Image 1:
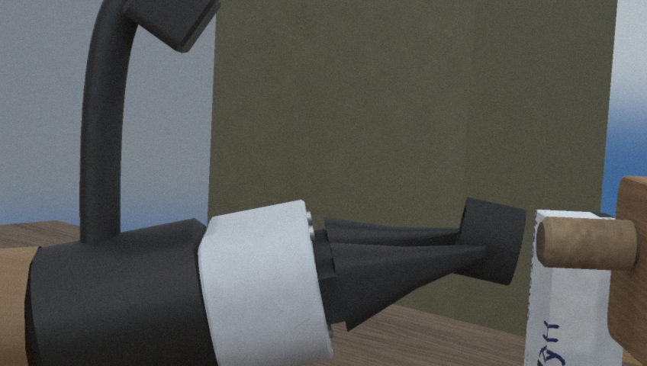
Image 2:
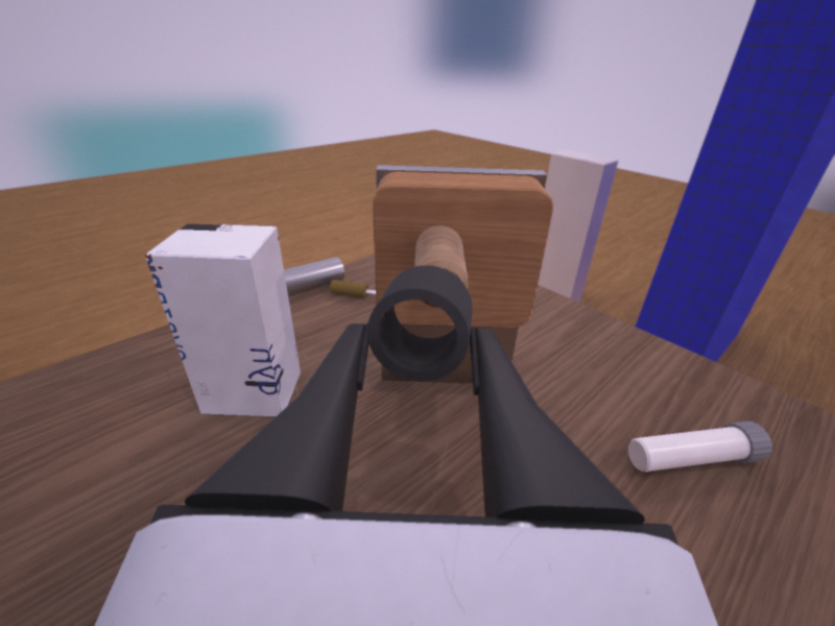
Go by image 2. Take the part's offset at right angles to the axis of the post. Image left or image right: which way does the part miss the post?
Image left
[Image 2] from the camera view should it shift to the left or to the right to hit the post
to the right
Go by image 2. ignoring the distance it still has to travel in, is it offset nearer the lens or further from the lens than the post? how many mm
further from the lens, 2.9 mm
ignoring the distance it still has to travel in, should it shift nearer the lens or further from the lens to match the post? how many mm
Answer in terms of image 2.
nearer the lens, 2.9 mm
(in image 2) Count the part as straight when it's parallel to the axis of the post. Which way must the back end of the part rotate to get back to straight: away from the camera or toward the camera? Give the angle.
Away from the camera, 9°
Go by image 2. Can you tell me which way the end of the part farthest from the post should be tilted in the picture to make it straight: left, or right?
Right
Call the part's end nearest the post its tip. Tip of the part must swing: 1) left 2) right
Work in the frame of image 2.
1
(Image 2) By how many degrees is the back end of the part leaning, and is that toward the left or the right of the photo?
7°, toward the left.
